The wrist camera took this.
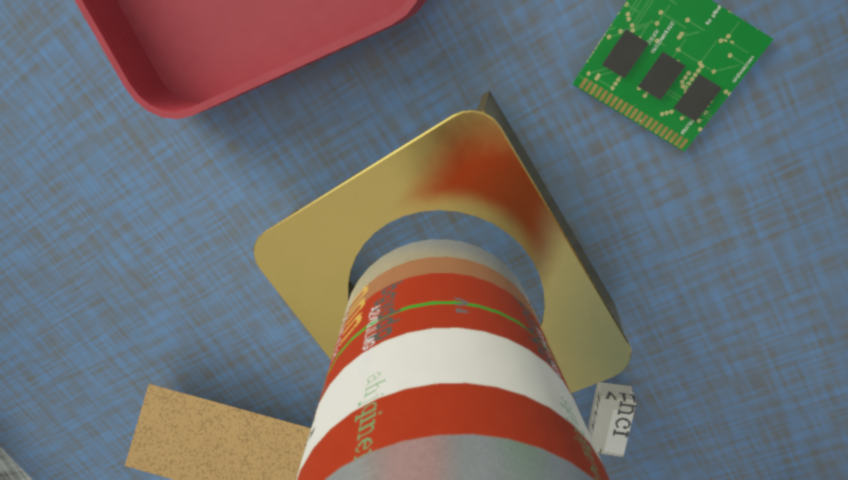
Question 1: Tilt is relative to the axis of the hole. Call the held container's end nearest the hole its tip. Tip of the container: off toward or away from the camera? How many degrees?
Away, 8°
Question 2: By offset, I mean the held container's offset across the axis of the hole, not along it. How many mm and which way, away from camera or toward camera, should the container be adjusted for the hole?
2.2 mm toward the camera.
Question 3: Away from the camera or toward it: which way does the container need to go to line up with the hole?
toward
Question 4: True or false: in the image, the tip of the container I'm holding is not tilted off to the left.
False
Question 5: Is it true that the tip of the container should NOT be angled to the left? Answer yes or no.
yes
